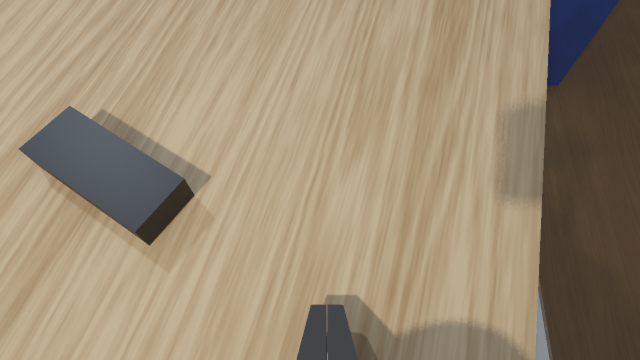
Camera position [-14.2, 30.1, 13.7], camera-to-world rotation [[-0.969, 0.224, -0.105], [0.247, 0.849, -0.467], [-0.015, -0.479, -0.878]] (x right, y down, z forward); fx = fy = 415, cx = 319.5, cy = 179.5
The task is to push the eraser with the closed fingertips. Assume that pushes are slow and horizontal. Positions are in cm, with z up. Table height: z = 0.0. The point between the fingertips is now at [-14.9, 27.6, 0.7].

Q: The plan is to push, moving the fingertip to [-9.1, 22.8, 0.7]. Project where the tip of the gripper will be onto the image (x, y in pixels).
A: [130, 214]

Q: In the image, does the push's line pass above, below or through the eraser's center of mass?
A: Below it

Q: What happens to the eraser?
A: It slides, and turns clockwise by about 10° (seen from above).

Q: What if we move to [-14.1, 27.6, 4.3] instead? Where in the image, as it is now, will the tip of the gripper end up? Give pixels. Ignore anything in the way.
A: [291, 286]

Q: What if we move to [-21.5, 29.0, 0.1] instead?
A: [541, 306]

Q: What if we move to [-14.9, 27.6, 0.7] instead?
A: [326, 309]
